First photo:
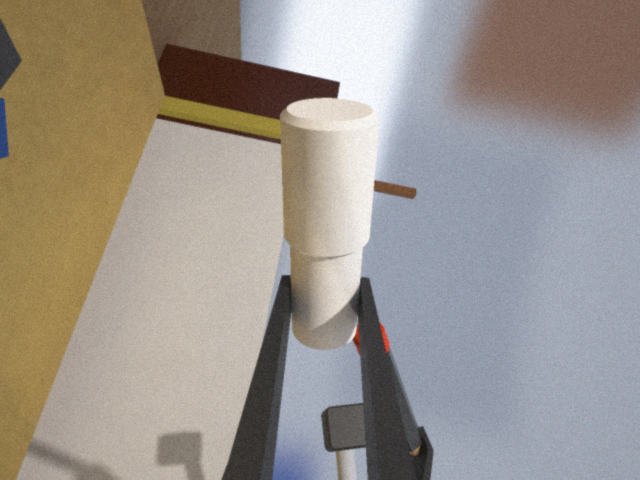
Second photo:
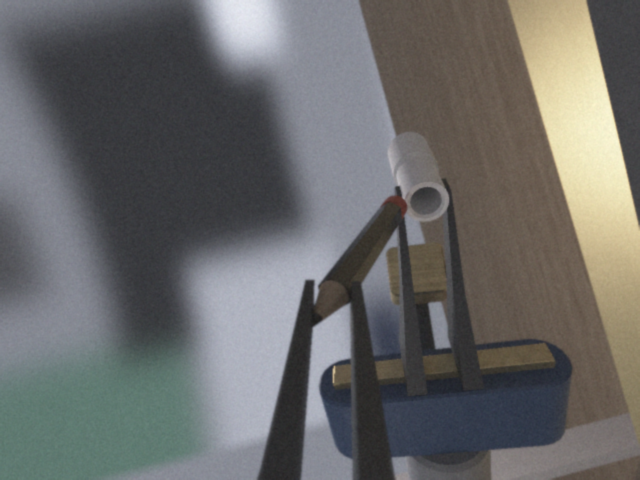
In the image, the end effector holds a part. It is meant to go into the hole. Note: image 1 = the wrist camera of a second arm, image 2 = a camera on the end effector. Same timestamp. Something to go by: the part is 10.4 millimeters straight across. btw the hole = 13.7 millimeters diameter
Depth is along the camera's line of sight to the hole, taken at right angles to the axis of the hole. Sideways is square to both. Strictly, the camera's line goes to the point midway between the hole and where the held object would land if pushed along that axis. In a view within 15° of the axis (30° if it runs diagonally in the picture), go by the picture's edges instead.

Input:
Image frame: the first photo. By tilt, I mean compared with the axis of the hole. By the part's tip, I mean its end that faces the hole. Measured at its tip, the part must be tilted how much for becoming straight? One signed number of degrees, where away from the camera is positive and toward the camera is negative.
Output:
+11°
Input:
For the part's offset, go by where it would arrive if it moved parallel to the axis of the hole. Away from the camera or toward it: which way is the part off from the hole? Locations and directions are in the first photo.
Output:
away
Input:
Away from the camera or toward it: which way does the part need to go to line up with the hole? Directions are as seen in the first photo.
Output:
toward
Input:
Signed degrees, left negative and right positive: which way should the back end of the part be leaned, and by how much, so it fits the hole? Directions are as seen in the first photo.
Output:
-17°
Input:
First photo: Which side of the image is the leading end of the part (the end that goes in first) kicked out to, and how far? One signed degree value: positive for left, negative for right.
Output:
17°
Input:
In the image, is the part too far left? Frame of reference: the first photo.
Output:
No
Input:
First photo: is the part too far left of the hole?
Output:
no
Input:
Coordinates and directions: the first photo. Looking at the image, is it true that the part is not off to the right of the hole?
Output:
No
